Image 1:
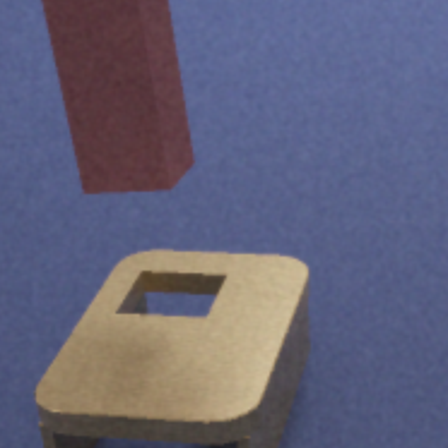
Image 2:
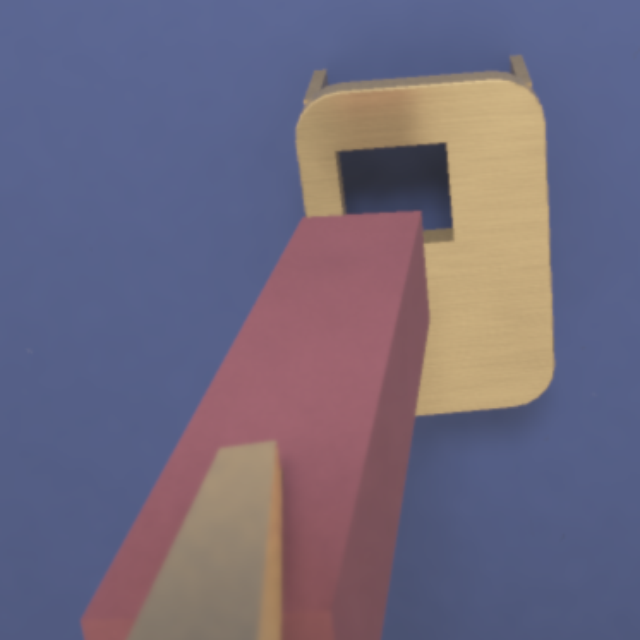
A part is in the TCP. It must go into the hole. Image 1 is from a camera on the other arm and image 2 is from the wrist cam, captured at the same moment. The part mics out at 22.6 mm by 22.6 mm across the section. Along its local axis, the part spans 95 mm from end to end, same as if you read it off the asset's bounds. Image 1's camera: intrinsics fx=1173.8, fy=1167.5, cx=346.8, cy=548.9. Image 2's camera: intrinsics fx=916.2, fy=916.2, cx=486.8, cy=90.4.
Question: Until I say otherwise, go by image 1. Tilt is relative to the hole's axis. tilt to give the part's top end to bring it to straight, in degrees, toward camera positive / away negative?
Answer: +6°
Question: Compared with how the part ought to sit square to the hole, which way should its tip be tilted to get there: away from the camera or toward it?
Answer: Away from the camera
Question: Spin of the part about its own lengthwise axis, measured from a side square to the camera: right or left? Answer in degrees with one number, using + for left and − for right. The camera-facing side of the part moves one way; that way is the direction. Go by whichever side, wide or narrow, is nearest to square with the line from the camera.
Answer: 20
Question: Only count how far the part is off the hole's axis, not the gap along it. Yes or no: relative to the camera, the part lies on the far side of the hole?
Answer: Yes
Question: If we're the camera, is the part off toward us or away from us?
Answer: away from us
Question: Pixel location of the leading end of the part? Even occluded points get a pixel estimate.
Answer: [140, 178]
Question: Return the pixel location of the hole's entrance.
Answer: [172, 293]
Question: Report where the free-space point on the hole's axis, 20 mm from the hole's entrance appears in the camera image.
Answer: [163, 223]
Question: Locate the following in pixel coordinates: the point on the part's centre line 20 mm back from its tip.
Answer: [125, 96]
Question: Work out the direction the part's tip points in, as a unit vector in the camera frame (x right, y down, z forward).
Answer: [0.09, 0.82, 0.56]
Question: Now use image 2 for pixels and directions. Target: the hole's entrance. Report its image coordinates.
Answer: [396, 197]
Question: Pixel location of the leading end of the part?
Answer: [367, 268]
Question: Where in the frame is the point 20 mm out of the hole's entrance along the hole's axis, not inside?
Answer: [393, 239]
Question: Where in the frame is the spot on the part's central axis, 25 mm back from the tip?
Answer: [346, 334]
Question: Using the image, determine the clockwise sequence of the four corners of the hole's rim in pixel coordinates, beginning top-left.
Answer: [334, 151], [446, 142], [454, 241], [347, 250]
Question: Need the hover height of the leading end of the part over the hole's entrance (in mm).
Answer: 32
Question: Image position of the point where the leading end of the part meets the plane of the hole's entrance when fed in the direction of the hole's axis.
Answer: [375, 197]
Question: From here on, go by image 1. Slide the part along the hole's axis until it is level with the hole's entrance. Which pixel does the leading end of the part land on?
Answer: [156, 291]
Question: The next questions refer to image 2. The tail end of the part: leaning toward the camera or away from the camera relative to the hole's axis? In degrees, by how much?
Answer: 4 deg toward
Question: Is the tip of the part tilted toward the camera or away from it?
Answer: away
